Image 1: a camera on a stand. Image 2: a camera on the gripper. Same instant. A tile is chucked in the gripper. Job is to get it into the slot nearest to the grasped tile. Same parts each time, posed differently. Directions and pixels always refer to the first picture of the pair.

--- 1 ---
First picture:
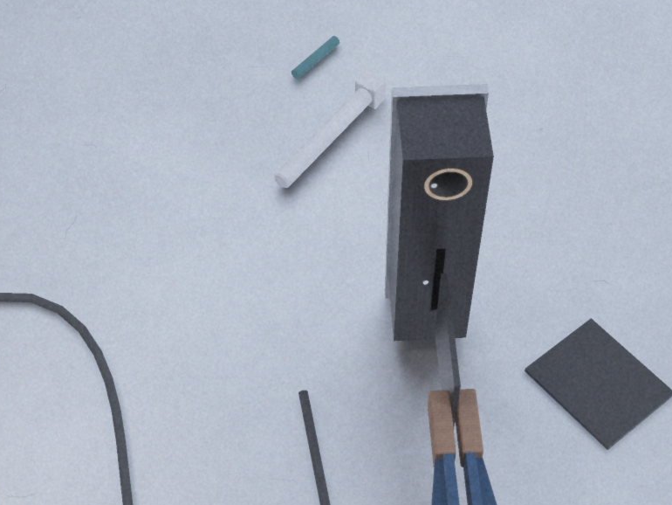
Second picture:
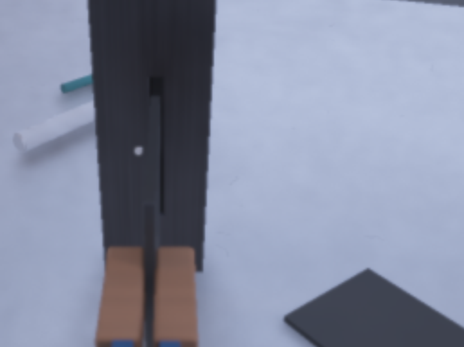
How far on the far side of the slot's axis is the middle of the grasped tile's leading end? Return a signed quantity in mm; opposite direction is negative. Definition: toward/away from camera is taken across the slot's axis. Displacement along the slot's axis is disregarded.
0

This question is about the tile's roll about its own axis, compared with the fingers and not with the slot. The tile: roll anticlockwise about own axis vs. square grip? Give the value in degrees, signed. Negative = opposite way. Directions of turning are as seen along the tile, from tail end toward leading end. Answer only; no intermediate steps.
0.0
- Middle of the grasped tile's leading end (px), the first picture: (440, 303)
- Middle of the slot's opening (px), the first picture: (438, 281)

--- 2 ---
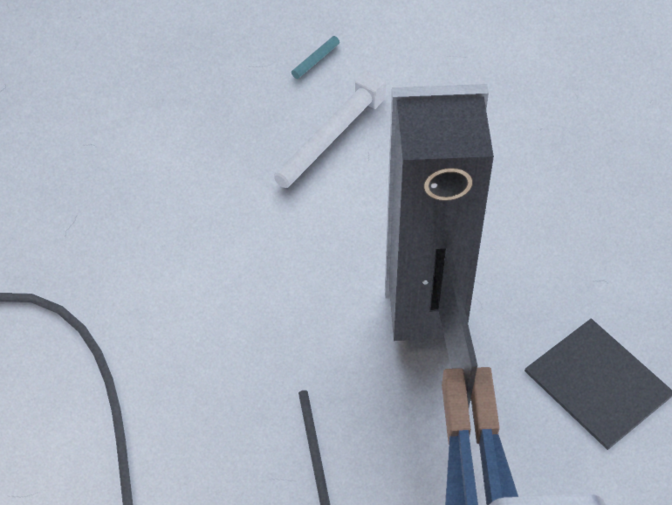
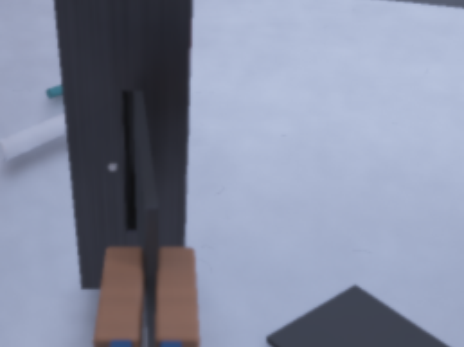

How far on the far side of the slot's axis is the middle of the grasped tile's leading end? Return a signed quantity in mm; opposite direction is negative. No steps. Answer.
-2

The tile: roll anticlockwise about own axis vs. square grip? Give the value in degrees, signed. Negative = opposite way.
-0.1
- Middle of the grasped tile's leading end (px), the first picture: (444, 282)
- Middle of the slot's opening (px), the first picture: (438, 281)

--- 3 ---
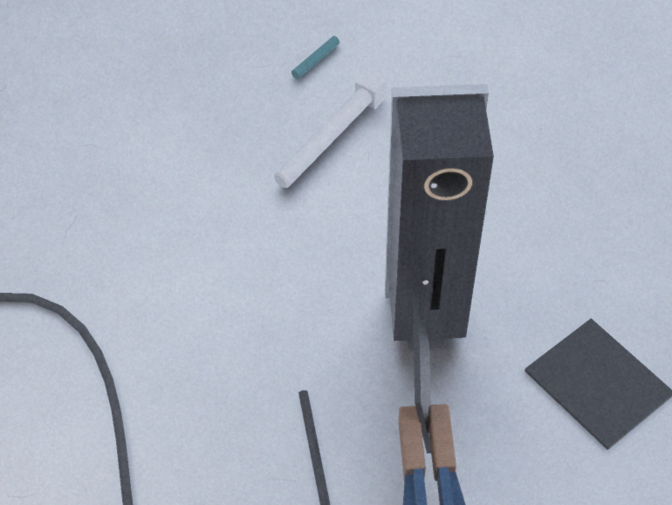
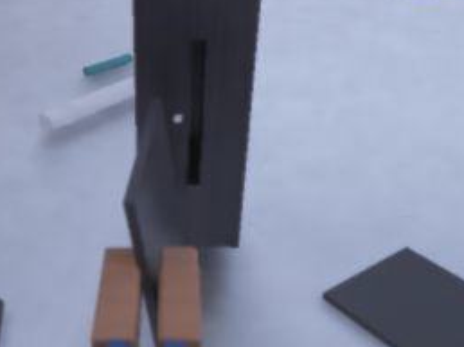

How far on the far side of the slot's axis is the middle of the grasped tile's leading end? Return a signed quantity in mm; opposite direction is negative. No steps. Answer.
9

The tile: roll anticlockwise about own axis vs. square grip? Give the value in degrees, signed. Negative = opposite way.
9.0
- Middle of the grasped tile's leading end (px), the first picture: (421, 319)
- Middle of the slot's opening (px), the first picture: (438, 281)

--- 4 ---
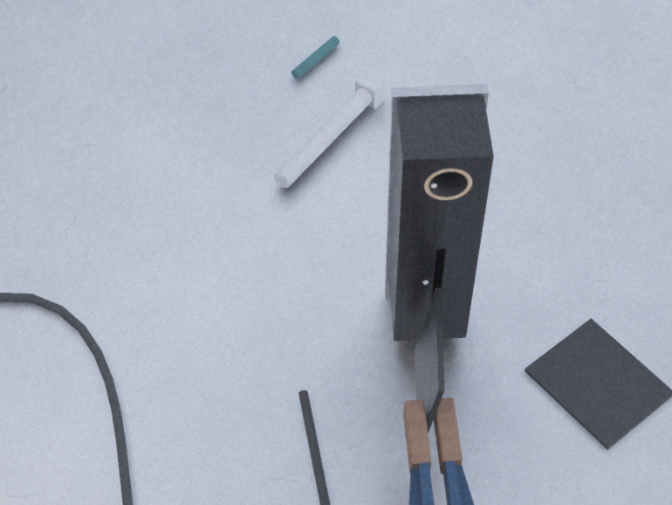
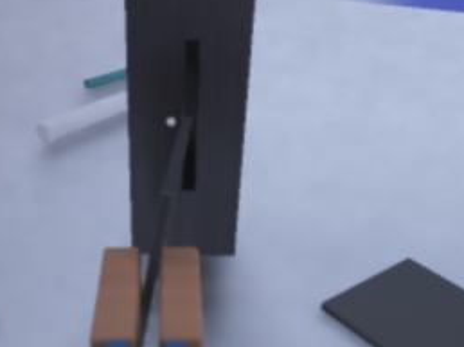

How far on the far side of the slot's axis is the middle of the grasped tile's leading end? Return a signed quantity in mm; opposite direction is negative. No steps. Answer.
16

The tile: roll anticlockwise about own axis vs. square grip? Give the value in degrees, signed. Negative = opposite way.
-9.5
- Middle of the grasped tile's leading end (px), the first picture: (427, 319)
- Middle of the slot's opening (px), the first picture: (438, 281)

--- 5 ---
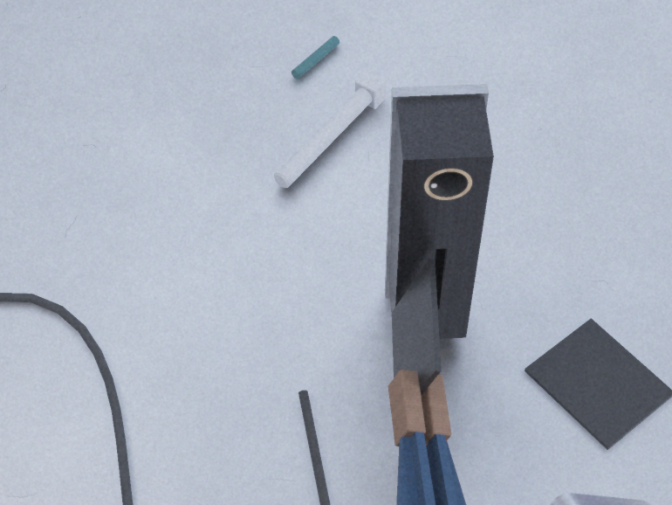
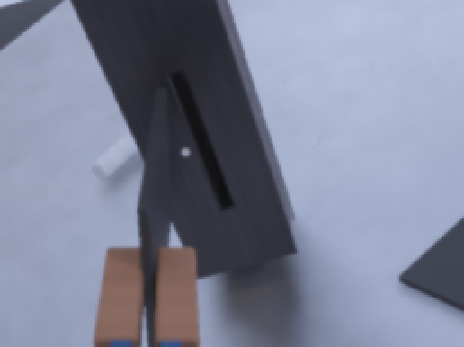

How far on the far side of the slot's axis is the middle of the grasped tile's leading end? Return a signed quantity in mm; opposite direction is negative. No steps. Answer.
-2

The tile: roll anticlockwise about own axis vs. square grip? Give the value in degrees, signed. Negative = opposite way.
2.2
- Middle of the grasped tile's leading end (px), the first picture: (412, 286)
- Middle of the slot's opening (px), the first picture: (438, 281)
